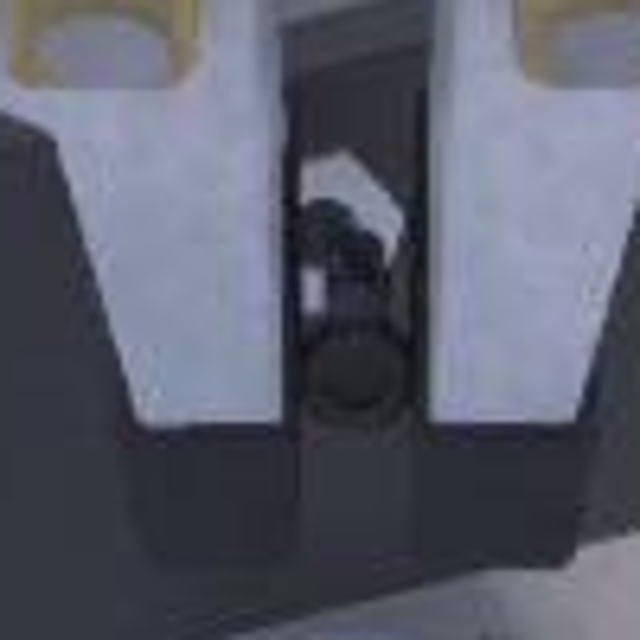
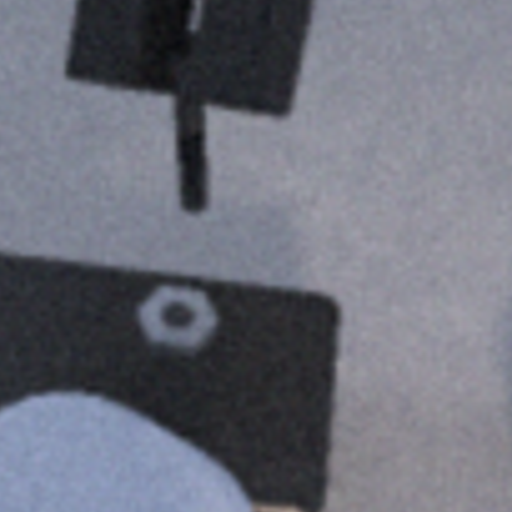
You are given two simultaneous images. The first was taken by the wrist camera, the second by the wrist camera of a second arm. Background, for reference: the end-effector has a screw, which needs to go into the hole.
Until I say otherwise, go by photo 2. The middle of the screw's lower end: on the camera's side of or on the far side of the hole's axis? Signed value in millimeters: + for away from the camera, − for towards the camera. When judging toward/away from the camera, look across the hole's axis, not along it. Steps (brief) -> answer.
Photo 2: tip at (194, 203), hole at (177, 315)
Photo 1: tip at (356, 256), hole at (324, 235)
Let g be the gap along the axis, d the offset away from photo 2's camera, and s the offset to the right in photo 2
s ≈ 0.9 mm
In photo 2 it looks 15.0 mm out along the axis: 0.62 g + 0.78 d = 15.0
In photo 1 it looks 2.0 mm out along the axis: 0.24 g - 0.96 d + 0.12 s = 2.0
Solving: g = 20.3 mm, d = 3.1 mm
Answer: 3.1
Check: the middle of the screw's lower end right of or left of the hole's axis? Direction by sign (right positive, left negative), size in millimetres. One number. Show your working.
Tip at (194, 203), hole at (177, 315)
Gap along the axis ≈ 20.2 mm
Pushed straight in, it lands at (185, 298)
Its miss has a component of 6.2 px right
Scale that way ≈ 6.98 px/mm
Offset = 6.2 / 6.98 = 0.9 mm
Answer: 0.9
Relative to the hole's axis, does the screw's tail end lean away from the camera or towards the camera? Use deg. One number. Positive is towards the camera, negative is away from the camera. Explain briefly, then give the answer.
If it were straight, the screw would be seen about 43° from end-on
It's seen about 45° from end-on
Its tail end leans 45 - 43 = 2° away from the camera, so its tip points towards the camera
Answer: -2
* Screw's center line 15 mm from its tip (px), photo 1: (356, 320)
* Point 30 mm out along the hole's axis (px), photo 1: (374, 351)
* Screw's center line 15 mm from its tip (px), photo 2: (189, 119)
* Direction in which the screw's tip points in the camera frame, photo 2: [0.10, 0.62, 0.78]
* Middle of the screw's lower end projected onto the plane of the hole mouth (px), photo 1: (323, 187)
